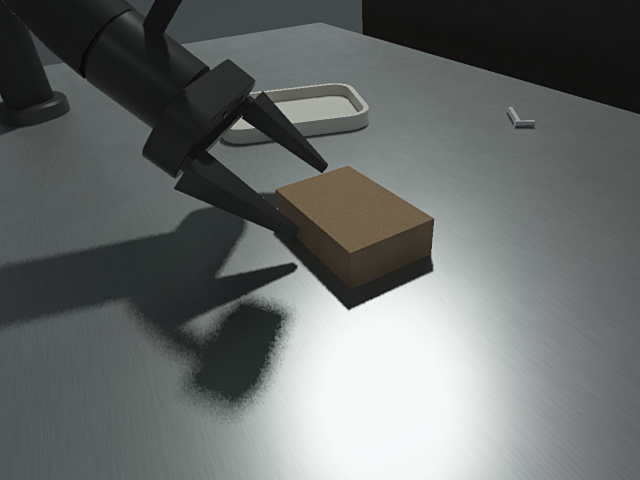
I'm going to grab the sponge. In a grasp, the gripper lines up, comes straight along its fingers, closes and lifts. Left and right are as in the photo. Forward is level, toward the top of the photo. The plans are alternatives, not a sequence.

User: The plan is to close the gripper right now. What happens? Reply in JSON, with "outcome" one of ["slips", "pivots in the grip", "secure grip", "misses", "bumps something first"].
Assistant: {"outcome": "slips"}

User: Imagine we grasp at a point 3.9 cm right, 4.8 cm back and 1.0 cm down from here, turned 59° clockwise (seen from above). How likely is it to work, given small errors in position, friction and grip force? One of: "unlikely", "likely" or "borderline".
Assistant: likely

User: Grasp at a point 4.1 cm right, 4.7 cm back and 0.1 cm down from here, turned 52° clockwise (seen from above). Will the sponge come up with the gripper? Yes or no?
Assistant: Yes

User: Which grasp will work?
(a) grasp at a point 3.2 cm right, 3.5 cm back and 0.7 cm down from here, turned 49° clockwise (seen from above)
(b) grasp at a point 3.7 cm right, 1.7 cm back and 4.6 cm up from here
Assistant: (a)

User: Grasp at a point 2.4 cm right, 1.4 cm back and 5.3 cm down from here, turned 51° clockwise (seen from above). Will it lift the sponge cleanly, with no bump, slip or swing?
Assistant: No

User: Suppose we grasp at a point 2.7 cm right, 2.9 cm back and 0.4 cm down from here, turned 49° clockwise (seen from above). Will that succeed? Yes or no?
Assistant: Yes

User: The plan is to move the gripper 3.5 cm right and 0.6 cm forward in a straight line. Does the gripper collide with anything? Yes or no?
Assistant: Yes

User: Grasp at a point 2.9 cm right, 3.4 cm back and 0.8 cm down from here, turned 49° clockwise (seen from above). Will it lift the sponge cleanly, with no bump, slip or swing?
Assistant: Yes

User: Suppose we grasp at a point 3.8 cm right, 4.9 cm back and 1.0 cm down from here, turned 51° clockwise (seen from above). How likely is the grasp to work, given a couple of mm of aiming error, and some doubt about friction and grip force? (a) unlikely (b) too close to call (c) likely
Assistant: c
